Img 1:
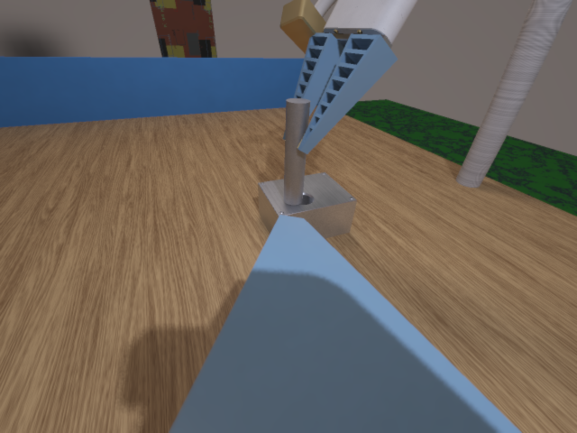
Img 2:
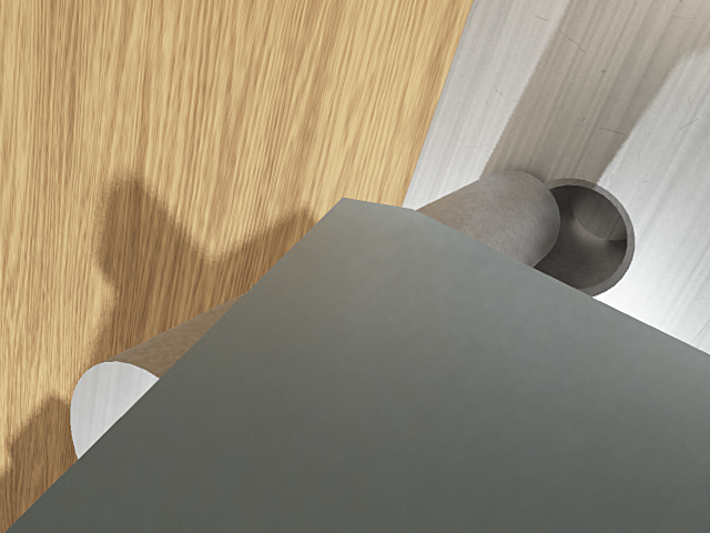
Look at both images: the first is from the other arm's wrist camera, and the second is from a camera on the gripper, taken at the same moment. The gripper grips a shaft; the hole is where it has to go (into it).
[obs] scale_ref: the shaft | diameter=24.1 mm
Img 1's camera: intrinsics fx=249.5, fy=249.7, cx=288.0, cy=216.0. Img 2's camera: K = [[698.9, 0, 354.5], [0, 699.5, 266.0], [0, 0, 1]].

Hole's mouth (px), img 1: [302, 198]
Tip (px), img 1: [293, 199]
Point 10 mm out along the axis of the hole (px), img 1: [303, 191]
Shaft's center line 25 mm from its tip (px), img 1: [293, 182]
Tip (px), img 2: [510, 219]
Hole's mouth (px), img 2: [568, 240]
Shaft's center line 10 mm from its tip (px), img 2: [495, 229]
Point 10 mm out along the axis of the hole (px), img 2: [556, 251]
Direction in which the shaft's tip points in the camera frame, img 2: [0.52, -0.28, 0.81]
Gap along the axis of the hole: 1.5 mm
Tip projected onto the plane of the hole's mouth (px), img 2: [512, 217]
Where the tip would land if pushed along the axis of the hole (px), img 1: [293, 200]
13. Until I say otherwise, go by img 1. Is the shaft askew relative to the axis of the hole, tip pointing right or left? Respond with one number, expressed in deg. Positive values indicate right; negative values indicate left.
0
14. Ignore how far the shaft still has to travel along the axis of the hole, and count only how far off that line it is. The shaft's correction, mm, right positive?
12.4 mm
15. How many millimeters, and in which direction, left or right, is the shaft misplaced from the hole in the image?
12.4 mm, left
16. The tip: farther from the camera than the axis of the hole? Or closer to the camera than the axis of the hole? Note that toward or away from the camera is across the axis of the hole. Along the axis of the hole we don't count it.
Closer
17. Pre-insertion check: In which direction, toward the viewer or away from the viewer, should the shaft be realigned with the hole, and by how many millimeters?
Away from the viewer, 7.4 mm
